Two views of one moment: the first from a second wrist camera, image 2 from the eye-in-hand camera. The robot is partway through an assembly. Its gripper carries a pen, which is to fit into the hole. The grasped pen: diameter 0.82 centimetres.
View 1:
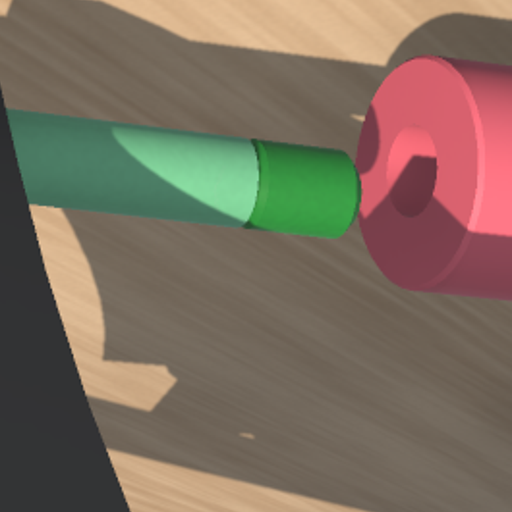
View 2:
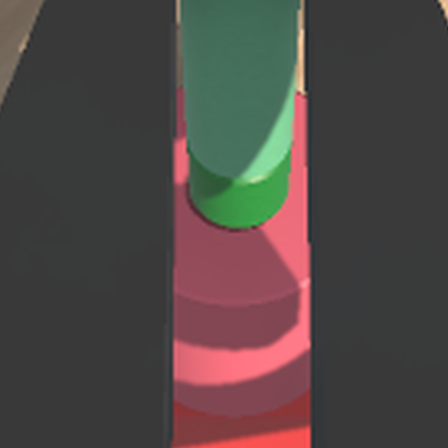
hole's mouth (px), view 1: [411, 170]
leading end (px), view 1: [344, 194]
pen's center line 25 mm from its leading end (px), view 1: [83, 163]
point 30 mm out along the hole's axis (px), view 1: [108, 135]
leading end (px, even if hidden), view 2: [239, 187]
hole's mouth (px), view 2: [234, 185]
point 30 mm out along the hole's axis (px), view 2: [235, 11]
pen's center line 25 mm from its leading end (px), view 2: [239, 35]
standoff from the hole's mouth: 8 mm
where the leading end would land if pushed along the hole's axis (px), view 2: [238, 225]
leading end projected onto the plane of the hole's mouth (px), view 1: [422, 203]
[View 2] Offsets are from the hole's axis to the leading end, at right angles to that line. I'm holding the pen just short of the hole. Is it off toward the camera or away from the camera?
It's off toward the camera.
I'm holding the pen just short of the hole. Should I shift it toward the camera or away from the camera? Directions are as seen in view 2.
I should shift it away from the camera.
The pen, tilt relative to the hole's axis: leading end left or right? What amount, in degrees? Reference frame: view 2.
0 deg
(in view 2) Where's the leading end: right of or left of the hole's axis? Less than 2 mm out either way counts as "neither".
neither
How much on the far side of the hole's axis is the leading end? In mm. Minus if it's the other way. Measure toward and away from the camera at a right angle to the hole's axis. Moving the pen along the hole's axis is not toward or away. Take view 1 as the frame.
-2
